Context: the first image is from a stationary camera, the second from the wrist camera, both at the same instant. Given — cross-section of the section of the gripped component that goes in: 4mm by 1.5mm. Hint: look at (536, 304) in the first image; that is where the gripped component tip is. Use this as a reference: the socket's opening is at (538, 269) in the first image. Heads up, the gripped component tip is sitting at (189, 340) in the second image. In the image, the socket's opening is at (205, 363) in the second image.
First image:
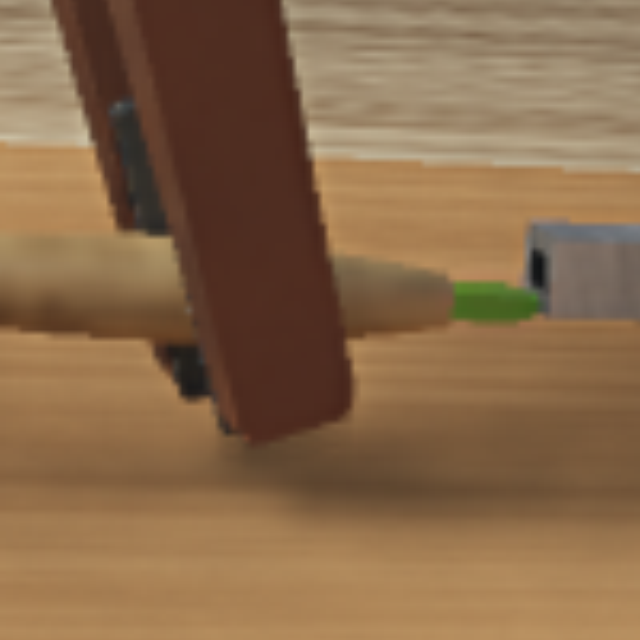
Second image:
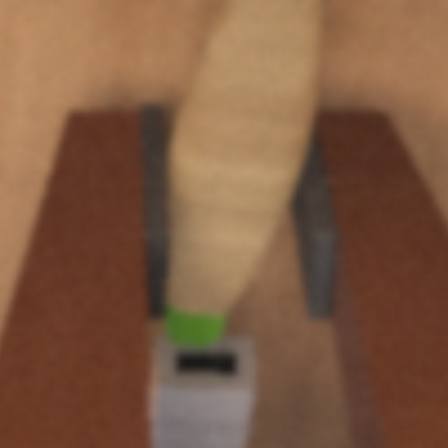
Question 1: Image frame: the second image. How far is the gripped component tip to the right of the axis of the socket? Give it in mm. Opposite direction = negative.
-1.5
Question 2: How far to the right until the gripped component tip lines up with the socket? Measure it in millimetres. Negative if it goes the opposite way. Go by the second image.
1.5
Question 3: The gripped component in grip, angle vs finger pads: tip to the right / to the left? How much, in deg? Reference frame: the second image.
left, 7 deg
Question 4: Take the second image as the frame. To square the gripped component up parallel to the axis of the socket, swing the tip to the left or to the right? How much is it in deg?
right, 4 deg
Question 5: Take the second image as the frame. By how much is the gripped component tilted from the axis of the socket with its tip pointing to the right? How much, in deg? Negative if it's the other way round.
-4
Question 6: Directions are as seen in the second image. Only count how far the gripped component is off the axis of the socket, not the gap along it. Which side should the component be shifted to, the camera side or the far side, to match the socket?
The camera side, 1.6 mm.
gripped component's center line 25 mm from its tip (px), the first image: (88, 285)
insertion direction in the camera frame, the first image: [0.93, 0.07, 0.35]
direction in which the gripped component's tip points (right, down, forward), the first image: [0.95, 0.08, 0.29]
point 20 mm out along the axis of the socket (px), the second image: (233, 182)
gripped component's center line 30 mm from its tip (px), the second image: (261, 55)
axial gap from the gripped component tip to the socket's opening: 0.2 mm
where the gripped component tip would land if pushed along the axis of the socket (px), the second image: (188, 342)
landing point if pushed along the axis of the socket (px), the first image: (540, 304)
